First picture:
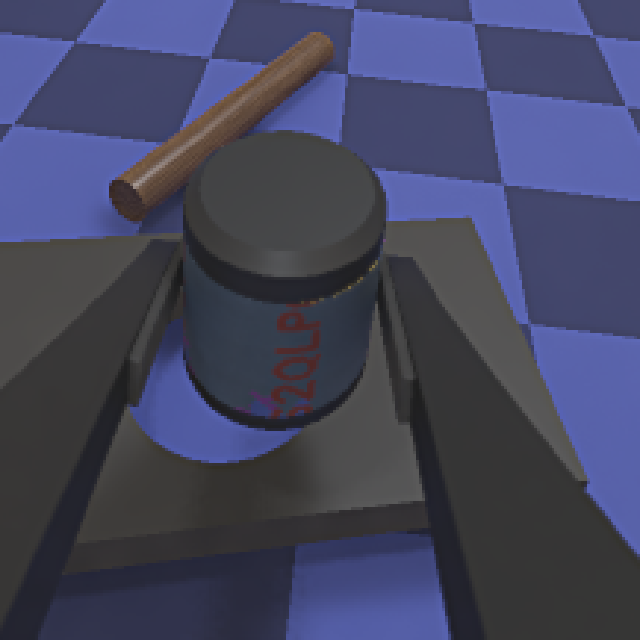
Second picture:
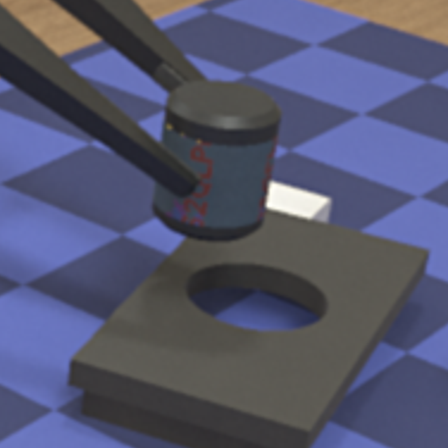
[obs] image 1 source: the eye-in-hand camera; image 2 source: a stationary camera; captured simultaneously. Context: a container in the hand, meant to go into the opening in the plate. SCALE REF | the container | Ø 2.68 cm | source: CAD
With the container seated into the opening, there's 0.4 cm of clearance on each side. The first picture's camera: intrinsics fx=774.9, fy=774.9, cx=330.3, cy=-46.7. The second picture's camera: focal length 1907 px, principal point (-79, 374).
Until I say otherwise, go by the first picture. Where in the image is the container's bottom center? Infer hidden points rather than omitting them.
(275, 350)
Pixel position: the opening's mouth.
(227, 360)
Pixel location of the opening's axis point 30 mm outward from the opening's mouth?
(233, 226)
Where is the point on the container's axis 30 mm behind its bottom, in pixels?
(287, 192)
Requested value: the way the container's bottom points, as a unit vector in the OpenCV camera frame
[-0.08, 0.91, 0.41]
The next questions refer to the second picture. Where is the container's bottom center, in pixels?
(206, 220)
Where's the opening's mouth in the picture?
(256, 295)
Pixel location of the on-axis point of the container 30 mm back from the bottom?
(224, 103)
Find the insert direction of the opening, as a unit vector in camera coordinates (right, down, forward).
[-0.07, 0.86, 0.50]
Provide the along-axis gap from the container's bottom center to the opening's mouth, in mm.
18.7 mm
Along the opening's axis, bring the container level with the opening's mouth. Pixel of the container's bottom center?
(195, 290)
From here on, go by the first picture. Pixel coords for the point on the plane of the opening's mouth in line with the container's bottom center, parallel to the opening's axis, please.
(268, 433)
